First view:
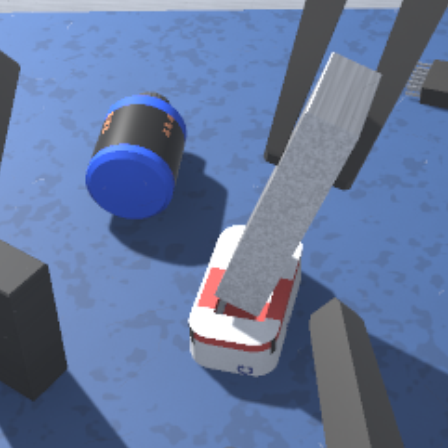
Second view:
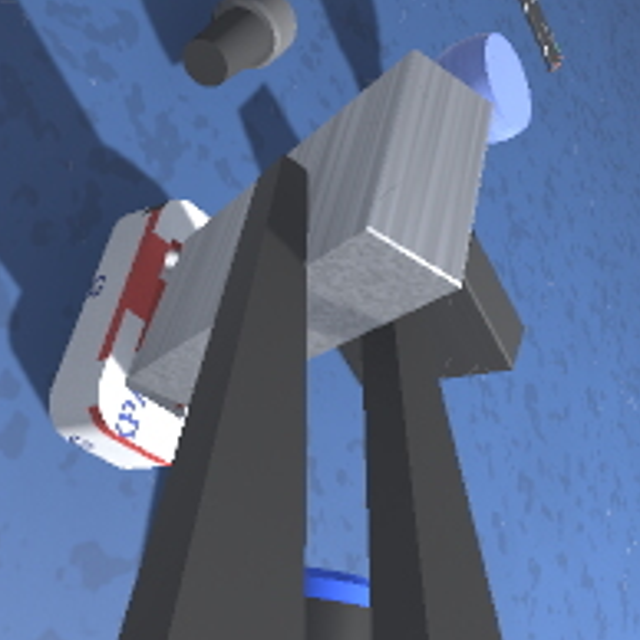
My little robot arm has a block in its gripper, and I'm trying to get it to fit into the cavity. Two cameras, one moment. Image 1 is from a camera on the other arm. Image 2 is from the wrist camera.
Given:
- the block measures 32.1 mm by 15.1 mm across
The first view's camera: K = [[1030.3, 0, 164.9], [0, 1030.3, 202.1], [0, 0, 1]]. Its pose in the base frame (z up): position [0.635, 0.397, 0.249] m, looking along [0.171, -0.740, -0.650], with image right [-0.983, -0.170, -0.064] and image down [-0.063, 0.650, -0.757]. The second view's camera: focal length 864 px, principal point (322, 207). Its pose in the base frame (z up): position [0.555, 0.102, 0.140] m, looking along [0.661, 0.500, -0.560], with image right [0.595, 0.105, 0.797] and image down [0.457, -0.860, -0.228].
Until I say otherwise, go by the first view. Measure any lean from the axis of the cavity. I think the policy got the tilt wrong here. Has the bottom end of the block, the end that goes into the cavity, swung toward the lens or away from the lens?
away

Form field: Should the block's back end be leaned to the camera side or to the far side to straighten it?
The back end should be leaned 3° to the far side.

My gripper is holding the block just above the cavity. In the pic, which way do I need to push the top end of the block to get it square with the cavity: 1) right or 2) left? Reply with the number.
2

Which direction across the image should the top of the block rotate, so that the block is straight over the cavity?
Left

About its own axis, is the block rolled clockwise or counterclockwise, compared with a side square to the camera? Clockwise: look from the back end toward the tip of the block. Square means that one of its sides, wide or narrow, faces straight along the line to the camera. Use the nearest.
Counterclockwise

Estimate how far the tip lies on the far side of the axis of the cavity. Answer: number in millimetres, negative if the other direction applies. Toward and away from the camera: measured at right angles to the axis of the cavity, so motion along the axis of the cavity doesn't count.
-0.3

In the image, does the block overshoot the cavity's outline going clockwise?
Yes.

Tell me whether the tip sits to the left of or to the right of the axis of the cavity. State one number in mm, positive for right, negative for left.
-0.1

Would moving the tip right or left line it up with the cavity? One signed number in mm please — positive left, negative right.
-0.1
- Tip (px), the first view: (250, 273)
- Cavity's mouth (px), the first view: (250, 280)
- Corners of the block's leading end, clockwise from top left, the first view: (242, 232), (284, 252), (257, 317), (213, 296)
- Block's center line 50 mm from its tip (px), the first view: (308, 162)
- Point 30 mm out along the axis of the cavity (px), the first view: (249, 209)
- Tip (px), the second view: (190, 322)
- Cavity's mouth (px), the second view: (177, 326)
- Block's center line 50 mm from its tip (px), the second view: (327, 232)
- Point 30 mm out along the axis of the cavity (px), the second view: (294, 301)
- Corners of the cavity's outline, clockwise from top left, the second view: (173, 237), (223, 277), (182, 420), (123, 384)
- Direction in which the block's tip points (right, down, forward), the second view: [-0.54, 0.38, 0.75]
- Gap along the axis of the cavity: 3.4 mm
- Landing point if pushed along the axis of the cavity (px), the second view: (178, 325)
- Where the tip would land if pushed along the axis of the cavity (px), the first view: (250, 280)

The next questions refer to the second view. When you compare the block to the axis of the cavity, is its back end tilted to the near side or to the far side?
Near side

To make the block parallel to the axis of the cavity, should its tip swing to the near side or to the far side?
Near side

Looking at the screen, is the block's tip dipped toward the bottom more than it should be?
Yes
